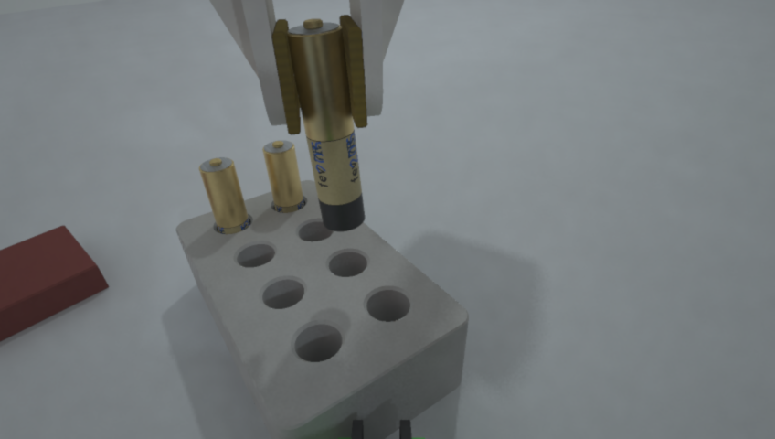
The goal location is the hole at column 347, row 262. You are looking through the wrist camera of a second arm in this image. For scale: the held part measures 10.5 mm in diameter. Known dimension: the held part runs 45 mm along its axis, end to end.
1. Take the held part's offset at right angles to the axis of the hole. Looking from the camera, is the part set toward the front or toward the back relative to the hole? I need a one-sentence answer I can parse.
It is set toward the front.

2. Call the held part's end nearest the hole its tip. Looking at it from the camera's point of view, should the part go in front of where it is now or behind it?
behind

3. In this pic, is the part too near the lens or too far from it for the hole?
Too near

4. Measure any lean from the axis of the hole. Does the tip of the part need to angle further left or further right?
Further left
